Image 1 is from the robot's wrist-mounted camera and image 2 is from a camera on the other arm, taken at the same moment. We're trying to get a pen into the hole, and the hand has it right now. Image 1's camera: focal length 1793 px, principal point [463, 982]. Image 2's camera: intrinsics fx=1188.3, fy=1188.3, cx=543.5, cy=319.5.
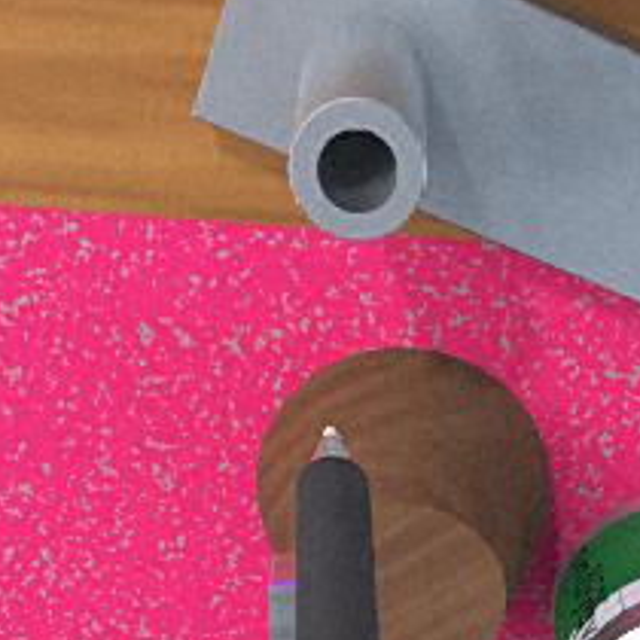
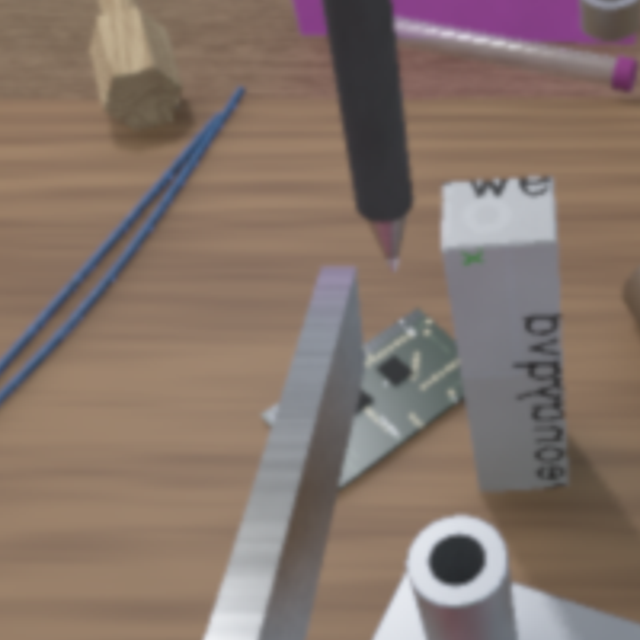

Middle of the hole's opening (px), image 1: [357, 171]
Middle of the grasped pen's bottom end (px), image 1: [330, 429]
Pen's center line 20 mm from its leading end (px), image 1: [333, 520]
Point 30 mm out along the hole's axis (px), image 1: [352, 247]
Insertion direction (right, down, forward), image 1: [-0.02, -0.67, 0.74]
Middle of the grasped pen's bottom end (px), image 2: [393, 269]
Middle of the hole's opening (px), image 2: [457, 559]
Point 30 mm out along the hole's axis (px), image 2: [441, 478]
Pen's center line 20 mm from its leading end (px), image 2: [380, 168]
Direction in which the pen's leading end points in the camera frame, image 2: [-0.01, 0.62, 0.78]
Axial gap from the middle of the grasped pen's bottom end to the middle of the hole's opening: 85.0 mm
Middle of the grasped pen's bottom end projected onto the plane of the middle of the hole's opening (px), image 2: [452, 558]
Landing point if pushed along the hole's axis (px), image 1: [351, 169]
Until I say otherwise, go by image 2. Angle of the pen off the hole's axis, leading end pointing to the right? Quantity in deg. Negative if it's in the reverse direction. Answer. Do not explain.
-2
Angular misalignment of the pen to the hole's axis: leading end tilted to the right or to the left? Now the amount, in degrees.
2° left
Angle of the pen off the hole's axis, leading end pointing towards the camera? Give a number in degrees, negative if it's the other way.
-2
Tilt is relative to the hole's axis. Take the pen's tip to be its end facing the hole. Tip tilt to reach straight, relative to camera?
2° toward the camera.
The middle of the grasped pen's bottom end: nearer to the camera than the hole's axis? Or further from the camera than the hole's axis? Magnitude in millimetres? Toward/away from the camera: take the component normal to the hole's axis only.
0.5 mm further
